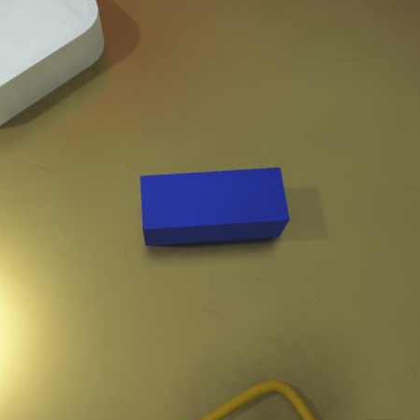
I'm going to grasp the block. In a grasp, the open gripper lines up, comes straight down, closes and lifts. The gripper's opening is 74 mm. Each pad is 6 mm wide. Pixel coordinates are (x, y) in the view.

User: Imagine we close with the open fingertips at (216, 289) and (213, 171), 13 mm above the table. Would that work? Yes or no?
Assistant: Yes
